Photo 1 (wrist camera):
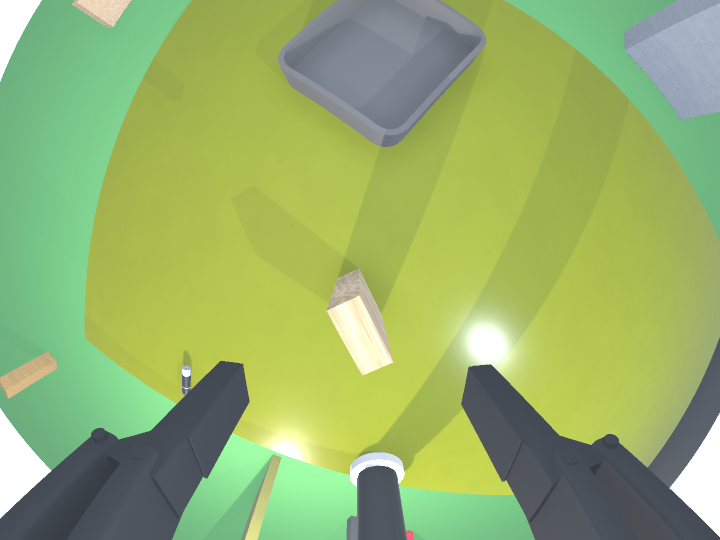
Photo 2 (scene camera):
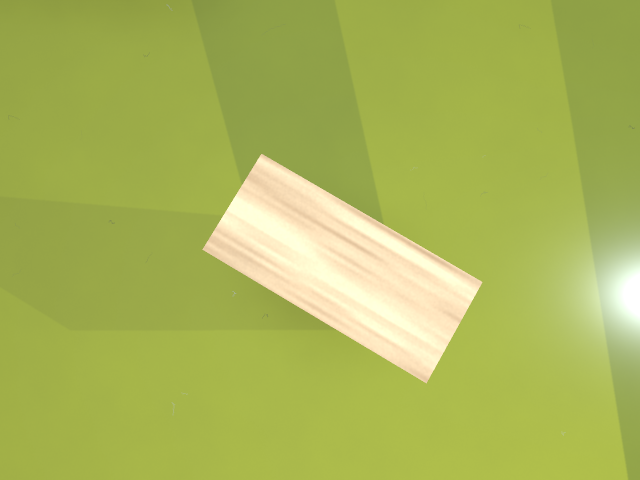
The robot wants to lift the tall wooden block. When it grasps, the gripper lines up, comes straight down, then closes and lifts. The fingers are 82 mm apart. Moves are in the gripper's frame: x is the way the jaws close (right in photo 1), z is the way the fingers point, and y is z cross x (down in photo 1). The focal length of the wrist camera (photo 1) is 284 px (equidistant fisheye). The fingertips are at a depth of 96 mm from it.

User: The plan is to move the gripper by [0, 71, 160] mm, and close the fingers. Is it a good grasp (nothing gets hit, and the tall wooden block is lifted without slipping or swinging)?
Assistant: No

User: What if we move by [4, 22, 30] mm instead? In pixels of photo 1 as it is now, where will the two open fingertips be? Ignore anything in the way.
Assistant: [281, 388] and [445, 389]

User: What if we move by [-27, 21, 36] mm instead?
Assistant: [229, 376] and [383, 385]

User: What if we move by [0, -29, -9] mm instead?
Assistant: [227, 319] and [487, 323]

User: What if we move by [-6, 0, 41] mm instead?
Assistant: [264, 340] and [426, 343]

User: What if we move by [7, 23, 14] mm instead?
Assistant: [278, 410] and [459, 409]

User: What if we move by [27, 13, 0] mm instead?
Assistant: [319, 416] and [517, 404]

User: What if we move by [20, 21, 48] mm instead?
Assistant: [317, 371] and [464, 369]

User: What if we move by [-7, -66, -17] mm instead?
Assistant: [186, 199] and [487, 200]
